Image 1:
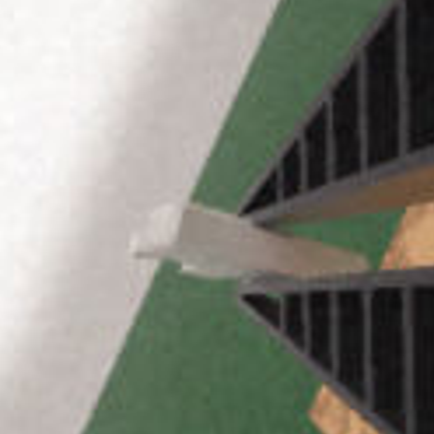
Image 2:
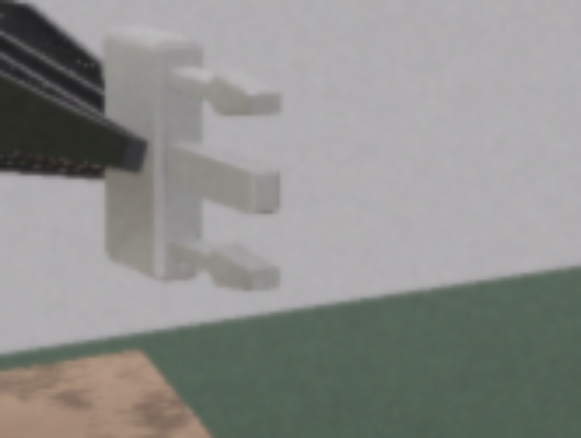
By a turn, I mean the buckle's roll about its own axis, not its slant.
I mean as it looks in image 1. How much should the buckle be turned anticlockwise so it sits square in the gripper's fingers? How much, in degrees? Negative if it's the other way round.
16
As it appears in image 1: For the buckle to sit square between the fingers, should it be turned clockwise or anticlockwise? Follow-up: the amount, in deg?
anticlockwise, 16 deg
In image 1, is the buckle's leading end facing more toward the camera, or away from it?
away
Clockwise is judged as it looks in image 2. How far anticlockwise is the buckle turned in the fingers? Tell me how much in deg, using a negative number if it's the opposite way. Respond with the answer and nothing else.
16
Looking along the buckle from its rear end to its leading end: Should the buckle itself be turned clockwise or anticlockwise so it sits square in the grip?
anticlockwise
